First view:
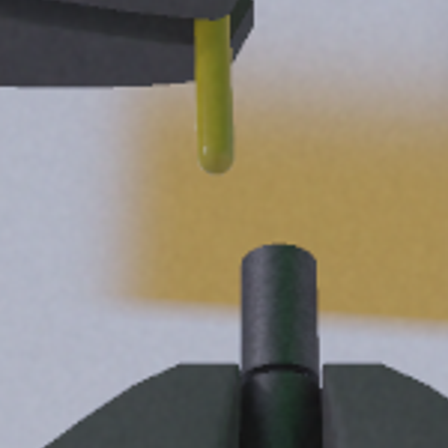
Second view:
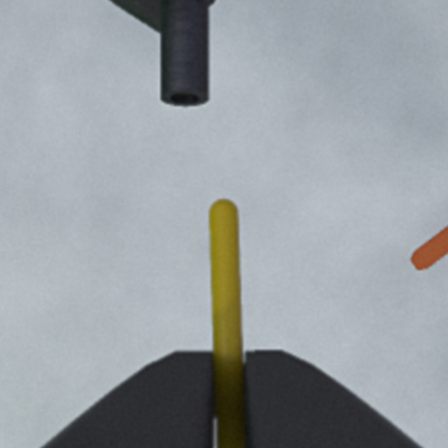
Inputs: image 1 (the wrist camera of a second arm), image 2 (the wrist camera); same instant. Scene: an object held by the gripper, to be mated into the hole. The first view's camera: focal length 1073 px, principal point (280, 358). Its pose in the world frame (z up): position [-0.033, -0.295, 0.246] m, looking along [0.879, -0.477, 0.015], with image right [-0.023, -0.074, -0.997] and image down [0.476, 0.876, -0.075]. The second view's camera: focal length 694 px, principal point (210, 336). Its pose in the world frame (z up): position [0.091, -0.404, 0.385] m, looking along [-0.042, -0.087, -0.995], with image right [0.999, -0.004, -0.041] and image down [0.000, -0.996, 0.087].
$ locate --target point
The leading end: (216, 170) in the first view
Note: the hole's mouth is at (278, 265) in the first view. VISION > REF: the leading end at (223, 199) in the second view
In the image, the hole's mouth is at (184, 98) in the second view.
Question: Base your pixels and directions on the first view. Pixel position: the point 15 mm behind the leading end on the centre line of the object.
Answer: (214, 92)
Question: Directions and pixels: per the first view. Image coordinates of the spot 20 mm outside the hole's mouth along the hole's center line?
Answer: (277, 141)
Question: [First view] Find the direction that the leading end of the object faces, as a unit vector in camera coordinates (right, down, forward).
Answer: [0.05, 0.86, -0.50]
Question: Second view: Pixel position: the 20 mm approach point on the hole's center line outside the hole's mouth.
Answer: (184, 202)
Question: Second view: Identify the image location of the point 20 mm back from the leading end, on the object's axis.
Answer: (226, 310)
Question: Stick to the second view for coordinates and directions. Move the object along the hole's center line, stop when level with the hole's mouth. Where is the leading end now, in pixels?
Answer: (223, 81)
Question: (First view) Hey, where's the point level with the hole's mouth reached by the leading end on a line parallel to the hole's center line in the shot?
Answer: (213, 296)
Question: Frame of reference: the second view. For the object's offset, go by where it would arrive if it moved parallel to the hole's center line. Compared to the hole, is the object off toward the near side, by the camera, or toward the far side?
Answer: Toward the near side, 9 mm.
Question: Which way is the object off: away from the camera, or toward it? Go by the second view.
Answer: toward
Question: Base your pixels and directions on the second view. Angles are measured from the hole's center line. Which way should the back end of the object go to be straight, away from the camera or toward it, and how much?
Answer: Away from the camera, 2 degrees.
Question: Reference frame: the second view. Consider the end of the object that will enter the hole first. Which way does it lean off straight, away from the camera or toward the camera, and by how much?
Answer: Away from the camera, 2°
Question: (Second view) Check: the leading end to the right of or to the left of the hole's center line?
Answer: Right
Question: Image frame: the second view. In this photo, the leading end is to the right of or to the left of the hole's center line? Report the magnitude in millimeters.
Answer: 7 mm right
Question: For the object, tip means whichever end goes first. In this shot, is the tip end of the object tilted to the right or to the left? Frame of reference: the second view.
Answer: It's tilted to the left.
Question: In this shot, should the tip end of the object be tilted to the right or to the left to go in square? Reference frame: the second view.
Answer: It should be tilted to the right.
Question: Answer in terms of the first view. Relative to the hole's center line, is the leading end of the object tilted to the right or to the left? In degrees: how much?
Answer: 2° right
